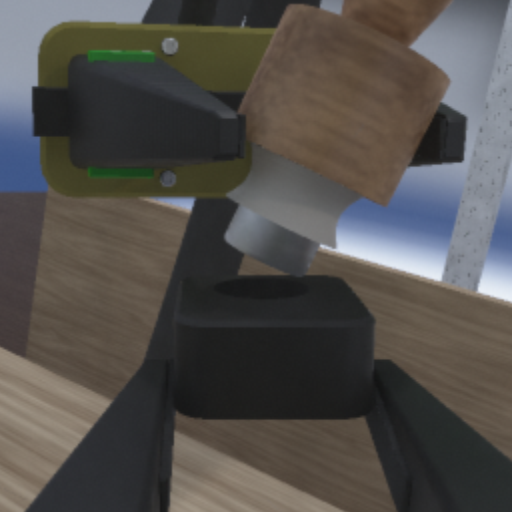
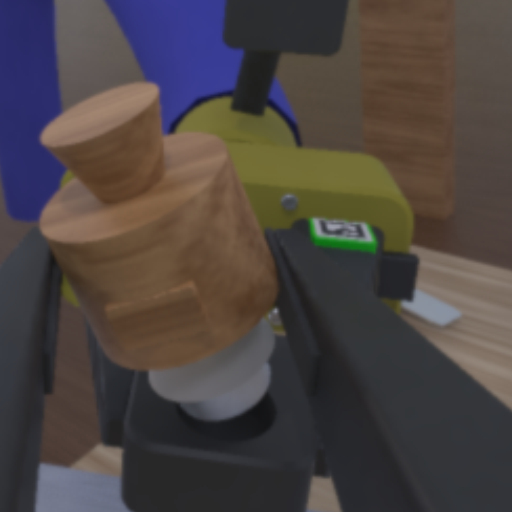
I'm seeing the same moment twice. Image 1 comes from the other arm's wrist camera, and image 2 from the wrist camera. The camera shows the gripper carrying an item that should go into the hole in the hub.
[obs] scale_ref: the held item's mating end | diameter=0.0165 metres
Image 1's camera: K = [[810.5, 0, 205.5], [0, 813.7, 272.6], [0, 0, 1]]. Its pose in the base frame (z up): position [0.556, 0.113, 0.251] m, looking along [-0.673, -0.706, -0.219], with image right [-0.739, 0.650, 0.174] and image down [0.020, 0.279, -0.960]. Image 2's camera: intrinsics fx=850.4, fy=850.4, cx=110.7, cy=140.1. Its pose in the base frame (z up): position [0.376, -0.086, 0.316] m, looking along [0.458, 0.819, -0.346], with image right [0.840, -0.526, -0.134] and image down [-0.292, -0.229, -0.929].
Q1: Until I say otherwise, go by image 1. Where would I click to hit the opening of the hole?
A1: [262, 287]
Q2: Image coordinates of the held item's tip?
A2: [263, 257]
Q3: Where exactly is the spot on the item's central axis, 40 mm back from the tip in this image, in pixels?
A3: [363, 55]
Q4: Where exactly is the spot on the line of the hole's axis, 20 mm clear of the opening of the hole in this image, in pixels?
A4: [263, 178]
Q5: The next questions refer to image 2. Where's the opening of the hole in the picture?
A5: [225, 405]
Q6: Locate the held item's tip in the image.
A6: [225, 387]
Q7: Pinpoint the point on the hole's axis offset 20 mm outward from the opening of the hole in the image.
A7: [235, 310]
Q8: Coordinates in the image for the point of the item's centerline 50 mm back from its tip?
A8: [110, 138]
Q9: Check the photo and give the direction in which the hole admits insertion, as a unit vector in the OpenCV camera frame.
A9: [-0.03, 0.92, 0.40]
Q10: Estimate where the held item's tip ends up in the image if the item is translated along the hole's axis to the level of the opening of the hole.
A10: [223, 411]
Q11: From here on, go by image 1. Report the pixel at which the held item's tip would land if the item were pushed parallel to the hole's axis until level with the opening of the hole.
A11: [263, 285]
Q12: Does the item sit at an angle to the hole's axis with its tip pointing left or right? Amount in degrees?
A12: Left, 25°
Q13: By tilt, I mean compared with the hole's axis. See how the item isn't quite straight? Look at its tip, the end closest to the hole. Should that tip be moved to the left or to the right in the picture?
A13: Right
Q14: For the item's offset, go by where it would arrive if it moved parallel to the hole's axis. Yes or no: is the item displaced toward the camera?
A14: No
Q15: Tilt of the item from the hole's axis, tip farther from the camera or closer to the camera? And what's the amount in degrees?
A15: Closer, 4°
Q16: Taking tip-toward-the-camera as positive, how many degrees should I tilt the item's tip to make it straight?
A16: -4 degrees
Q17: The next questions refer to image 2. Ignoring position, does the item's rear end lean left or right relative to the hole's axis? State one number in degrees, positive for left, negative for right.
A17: 25
